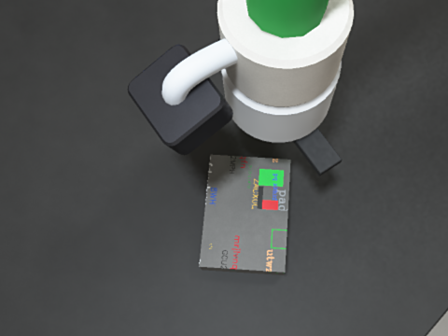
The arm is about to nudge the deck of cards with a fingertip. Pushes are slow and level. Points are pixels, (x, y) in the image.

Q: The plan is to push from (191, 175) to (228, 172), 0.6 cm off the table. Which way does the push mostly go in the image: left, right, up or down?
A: right

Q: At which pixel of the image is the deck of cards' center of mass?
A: (246, 214)

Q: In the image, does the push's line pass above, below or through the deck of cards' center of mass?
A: Above it

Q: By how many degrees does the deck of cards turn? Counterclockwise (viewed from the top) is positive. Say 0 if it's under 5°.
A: -21
